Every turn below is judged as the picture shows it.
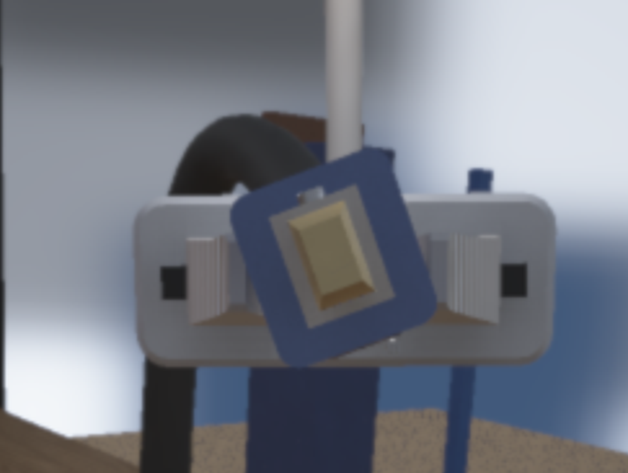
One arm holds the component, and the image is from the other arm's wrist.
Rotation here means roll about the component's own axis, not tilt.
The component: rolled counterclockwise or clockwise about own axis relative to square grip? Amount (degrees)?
20 degrees counterclockwise
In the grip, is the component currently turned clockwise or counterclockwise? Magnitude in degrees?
20 degrees counterclockwise
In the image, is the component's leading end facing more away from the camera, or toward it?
Toward
